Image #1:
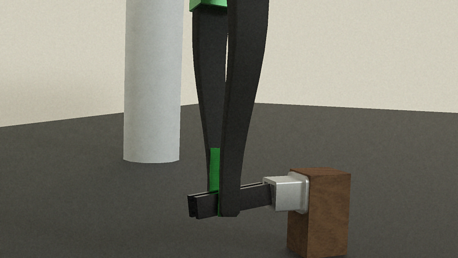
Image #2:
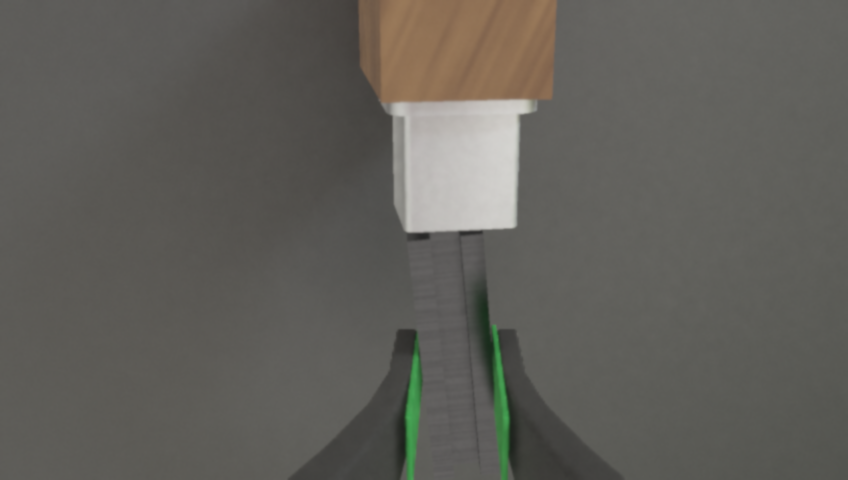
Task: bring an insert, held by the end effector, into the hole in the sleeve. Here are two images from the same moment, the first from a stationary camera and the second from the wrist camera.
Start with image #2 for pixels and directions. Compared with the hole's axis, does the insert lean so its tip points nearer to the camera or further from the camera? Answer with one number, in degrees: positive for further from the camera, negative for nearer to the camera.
-6
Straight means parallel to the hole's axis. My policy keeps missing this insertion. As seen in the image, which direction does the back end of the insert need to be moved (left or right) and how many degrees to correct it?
Left, 5 degrees
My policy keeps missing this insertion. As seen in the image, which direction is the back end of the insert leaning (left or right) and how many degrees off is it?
Right, 5 degrees
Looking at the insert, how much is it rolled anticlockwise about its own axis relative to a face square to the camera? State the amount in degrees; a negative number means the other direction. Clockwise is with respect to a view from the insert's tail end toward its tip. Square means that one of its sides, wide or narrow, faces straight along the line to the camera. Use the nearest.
-1
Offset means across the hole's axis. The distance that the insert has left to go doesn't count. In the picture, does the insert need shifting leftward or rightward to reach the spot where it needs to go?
It needs shifting rightward.
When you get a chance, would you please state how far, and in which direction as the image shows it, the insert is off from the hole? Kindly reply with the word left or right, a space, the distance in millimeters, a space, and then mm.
left 1.3 mm
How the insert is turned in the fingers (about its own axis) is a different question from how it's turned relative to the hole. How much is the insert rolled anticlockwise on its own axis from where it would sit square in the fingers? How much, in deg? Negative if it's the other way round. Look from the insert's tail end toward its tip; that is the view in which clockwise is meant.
-4
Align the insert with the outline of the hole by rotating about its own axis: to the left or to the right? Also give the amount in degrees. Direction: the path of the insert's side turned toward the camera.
6 deg right
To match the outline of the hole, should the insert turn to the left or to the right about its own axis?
right
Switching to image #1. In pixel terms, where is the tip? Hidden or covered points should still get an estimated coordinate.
(265, 193)
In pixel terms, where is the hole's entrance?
(268, 194)
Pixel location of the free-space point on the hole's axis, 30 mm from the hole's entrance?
(212, 197)
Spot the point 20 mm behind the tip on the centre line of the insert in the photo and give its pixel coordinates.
(230, 199)
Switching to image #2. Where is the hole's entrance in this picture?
(452, 214)
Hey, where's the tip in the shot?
(443, 223)
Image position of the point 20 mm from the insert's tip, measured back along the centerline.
(454, 347)
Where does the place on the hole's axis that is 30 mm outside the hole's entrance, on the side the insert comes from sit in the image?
(451, 406)
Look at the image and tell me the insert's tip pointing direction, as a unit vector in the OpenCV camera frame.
[-0.10, -0.91, -0.41]
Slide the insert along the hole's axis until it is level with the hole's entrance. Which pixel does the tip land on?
(443, 215)
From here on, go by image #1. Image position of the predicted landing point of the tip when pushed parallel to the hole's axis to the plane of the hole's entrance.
(267, 192)
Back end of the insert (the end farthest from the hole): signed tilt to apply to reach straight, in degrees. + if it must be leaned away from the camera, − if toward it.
5°
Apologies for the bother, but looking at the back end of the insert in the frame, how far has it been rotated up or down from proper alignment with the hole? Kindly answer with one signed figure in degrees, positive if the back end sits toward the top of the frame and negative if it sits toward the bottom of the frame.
-6°
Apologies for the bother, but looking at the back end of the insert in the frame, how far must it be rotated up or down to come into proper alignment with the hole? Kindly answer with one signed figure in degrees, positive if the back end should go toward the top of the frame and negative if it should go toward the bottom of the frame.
+6°
